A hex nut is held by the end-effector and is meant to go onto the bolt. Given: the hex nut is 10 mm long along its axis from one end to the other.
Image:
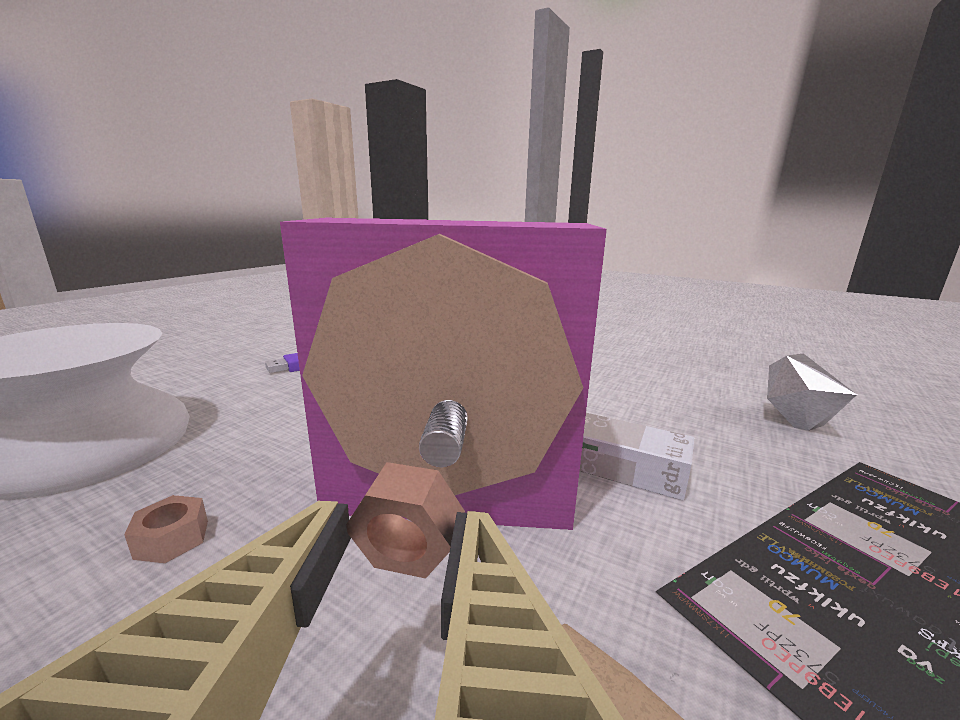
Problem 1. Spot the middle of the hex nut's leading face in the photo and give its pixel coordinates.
(414, 501)
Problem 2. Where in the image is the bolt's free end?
(439, 449)
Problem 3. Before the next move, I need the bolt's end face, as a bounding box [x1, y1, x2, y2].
[418, 431, 460, 467]
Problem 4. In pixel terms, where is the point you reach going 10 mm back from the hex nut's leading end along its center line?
(396, 537)
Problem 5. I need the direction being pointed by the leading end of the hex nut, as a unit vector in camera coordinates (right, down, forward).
[0.21, -0.41, 0.88]
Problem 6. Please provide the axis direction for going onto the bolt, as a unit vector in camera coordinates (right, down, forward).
[0.07, -0.34, 0.94]
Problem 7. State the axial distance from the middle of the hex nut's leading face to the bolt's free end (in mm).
26 mm
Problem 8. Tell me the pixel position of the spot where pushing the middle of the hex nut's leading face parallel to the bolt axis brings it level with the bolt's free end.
(435, 438)
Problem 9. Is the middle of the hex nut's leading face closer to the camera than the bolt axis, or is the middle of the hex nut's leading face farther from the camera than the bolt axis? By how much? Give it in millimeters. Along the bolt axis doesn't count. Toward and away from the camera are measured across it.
closer, 3 mm
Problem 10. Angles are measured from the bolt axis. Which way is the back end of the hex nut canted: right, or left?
It's canted left.
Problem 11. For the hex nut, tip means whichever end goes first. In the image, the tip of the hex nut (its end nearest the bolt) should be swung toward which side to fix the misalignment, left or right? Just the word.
left
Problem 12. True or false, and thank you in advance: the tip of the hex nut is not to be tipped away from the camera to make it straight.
False
